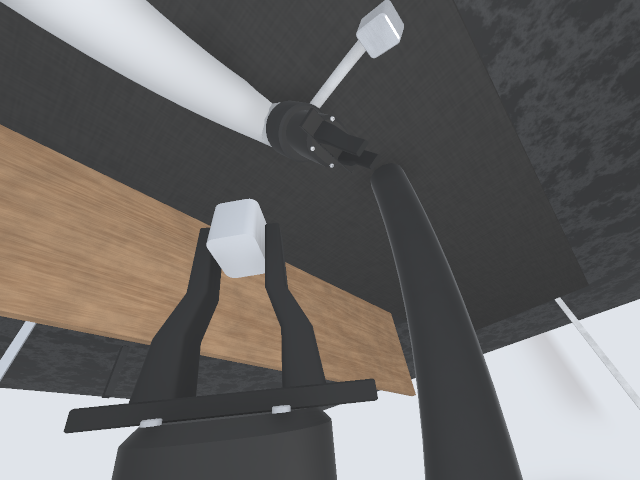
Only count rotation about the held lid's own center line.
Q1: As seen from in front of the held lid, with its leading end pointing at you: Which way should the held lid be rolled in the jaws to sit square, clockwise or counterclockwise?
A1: Counterclockwise

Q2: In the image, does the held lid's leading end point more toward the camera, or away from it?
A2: Away
